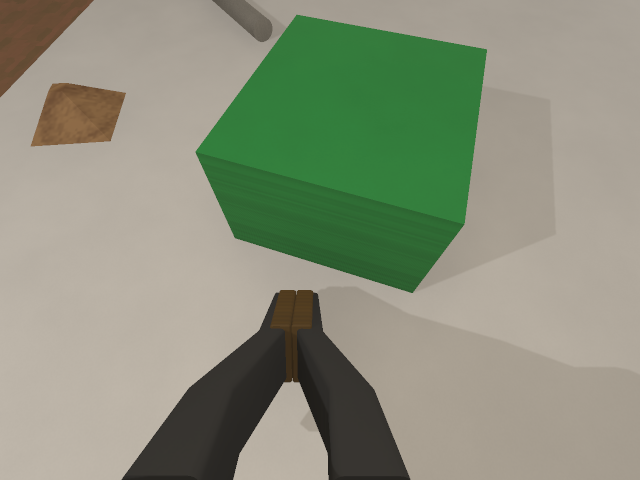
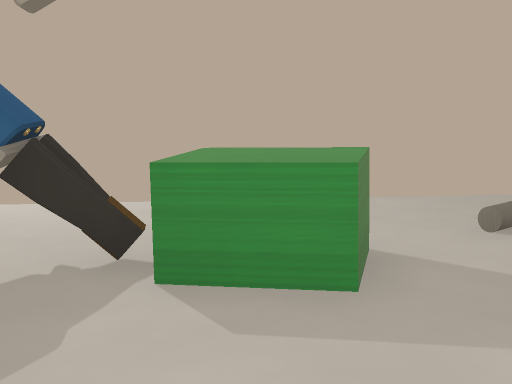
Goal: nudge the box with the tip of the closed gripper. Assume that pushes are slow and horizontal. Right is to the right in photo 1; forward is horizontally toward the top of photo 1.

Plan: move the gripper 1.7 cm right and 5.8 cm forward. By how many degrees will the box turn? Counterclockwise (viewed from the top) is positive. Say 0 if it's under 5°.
0

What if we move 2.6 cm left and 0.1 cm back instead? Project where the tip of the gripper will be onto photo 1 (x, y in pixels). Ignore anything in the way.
(240, 317)

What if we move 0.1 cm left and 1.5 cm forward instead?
(295, 284)

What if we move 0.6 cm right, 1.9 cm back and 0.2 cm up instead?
(309, 358)
